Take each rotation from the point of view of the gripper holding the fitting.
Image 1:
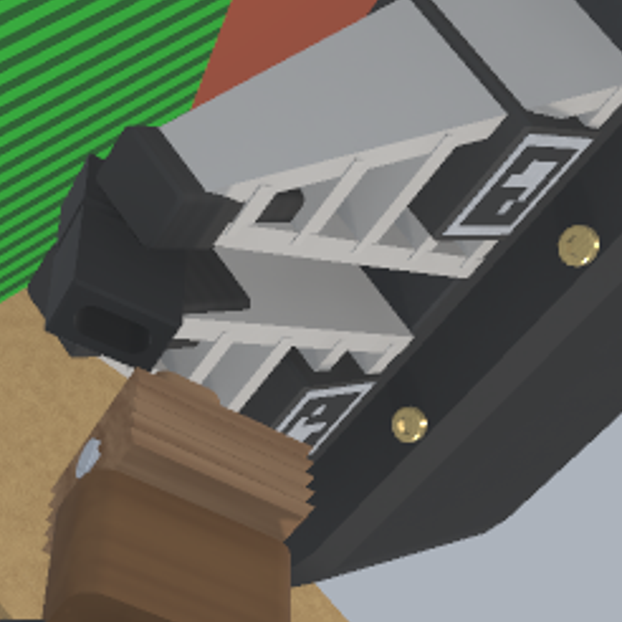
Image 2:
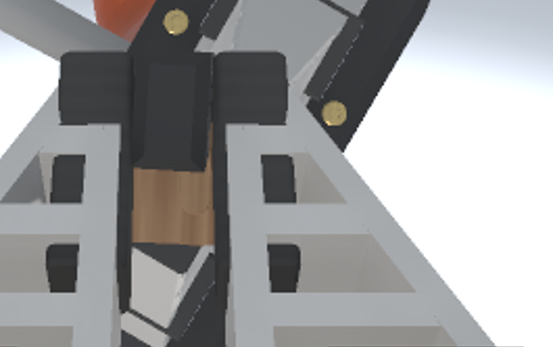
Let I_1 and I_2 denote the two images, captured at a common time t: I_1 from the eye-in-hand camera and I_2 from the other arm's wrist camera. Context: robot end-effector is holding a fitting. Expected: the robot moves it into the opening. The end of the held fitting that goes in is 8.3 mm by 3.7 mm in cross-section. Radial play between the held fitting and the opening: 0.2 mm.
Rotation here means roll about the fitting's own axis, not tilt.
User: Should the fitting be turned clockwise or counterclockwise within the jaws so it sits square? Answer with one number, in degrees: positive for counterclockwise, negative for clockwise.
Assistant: 28
